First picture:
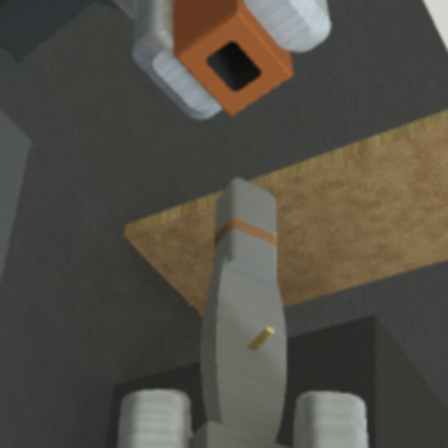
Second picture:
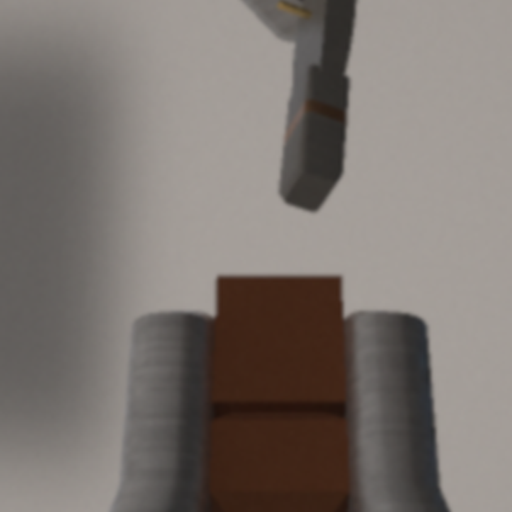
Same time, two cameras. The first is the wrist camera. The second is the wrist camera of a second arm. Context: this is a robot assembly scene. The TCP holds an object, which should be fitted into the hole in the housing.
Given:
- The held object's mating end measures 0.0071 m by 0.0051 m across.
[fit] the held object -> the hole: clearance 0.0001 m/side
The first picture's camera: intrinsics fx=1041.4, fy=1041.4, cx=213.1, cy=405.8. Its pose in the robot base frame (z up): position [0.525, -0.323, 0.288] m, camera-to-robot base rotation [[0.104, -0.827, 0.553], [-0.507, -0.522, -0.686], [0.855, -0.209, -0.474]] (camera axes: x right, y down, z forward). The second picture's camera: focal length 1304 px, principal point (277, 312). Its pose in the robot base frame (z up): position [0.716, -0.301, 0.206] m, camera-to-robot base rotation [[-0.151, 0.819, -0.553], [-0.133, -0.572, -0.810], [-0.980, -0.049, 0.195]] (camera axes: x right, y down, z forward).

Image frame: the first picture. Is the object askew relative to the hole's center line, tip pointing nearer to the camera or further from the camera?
Nearer
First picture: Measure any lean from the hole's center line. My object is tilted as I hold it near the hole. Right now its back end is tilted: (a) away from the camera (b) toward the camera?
a
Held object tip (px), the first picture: (245, 193)
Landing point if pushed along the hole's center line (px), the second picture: (312, 346)
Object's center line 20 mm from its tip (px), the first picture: (244, 307)
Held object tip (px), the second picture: (309, 193)
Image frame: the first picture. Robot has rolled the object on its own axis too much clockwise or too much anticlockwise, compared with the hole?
anticlockwise
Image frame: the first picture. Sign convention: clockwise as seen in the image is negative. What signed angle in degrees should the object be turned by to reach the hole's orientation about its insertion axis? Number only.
-22
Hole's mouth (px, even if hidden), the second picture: (279, 314)
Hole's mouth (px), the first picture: (234, 67)
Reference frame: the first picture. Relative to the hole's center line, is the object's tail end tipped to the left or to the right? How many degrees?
3° left
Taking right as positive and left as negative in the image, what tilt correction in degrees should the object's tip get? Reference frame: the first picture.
-3°
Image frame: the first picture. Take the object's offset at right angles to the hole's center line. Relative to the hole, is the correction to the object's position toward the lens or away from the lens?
Toward the lens
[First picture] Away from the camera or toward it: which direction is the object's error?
Away from the camera.
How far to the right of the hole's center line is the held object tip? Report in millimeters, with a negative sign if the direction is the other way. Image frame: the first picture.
0
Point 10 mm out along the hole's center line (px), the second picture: (279, 232)
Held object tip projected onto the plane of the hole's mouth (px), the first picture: (239, 104)
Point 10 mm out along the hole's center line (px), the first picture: (236, 109)
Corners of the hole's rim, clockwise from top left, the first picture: (203, 59), (233, 38), (264, 73), (234, 94)
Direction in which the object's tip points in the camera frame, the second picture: [-0.08, 0.80, -0.59]
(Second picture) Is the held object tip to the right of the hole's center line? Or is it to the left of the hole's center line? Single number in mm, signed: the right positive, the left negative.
+3
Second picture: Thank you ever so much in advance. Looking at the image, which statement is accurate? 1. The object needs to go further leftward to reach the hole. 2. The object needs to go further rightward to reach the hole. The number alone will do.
1
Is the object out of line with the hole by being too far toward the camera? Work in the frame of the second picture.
No
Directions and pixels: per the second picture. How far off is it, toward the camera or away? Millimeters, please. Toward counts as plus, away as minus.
-6 mm
